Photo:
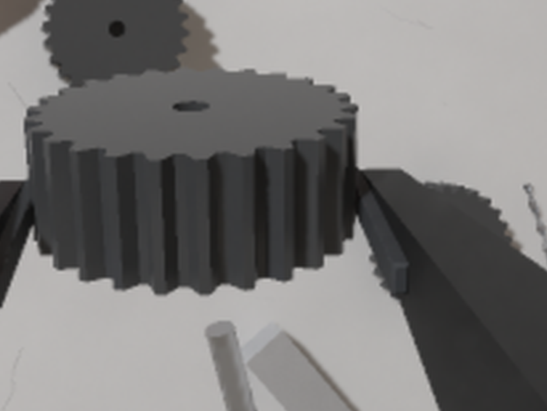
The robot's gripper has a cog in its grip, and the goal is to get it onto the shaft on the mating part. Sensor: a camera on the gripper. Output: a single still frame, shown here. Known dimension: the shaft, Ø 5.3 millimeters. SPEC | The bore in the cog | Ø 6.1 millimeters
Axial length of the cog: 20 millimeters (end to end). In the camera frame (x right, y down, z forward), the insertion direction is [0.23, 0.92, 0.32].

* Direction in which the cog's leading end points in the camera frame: [0.02, 0.95, 0.31]
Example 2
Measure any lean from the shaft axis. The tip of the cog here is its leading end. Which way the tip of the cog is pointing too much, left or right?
It points too much to the left.
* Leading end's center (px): (194,223)
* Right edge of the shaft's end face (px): (233,324)
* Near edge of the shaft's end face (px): (221,335)
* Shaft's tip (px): (219,328)
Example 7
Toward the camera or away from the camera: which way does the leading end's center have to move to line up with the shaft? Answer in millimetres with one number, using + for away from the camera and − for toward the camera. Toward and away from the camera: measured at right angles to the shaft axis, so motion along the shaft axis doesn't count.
+6
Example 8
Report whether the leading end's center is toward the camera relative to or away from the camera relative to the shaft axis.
Toward
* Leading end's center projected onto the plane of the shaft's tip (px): (227,344)
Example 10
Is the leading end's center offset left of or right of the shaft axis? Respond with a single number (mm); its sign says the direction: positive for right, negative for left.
+1
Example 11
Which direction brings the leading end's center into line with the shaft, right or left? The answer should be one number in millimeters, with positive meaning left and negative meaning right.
+1
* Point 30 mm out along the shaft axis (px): (178,175)
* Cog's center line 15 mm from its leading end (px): (192,136)
